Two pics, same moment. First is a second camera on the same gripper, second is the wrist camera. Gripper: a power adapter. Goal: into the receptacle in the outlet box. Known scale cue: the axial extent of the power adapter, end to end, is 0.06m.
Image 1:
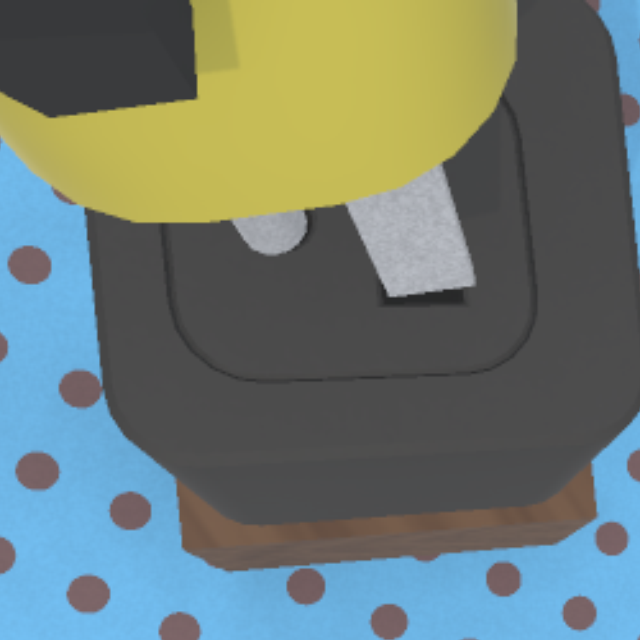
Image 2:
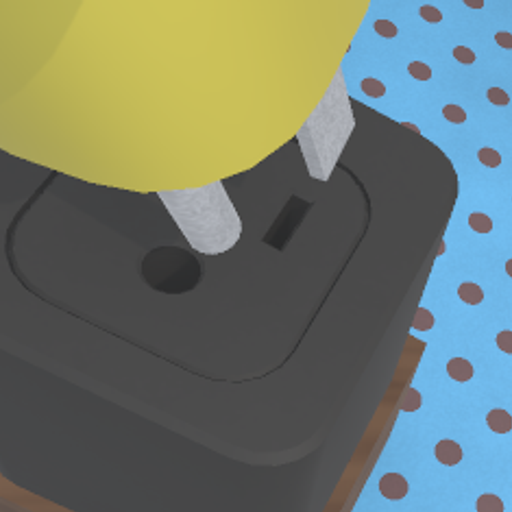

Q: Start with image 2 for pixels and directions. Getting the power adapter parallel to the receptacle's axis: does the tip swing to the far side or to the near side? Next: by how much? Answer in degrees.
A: Near side, 6°
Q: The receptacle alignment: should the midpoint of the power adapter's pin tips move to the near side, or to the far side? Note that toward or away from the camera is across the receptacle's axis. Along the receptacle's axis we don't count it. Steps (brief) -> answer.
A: Image 2: tip at [244, 177], receptacle at [202, 223]
Image 1: tip at [355, 219], receptacle at [352, 216]
Let g be the gap along the axis, d the offset away from image 2's camera, and s the offset to the right in image 2
s ≈ 3.7 mm
In image 2 it looks 4.2 mm out along the axis: 0.61 g + 0.79 d - 0.03 s = 4.2
In image 1 it looks 0.2 mm across the axis (right is positive): 0.88 d + 0.47 s = 0.2
Solving: g = 9.3 mm, d = -1.7 mm
Final answer: Far side
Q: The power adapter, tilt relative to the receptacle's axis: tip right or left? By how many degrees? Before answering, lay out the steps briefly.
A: Tip at [244, 177]
10 mm back along its center line: [206, 96]
If it were straight, that would be at [247, 88]
The difference has a component of 41.5 px left
At about 13.71 px/mm, that's 41.5 / 13.71 = 3.0 mm
Its rear end leans asin(3.0 / 10) = 17° that way, so its tip points right
Final answer: Right, 17°
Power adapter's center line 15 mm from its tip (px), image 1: [285, 68]
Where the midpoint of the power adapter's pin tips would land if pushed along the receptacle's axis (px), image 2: [242, 242]
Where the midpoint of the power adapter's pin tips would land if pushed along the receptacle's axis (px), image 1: [359, 264]
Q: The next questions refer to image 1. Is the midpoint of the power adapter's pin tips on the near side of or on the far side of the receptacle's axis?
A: Near side
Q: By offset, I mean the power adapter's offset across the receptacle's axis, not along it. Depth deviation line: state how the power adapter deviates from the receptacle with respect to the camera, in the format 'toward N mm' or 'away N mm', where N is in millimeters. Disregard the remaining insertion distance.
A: toward 4.1 mm
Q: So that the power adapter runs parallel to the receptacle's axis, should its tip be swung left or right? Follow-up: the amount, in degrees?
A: Left, 13°
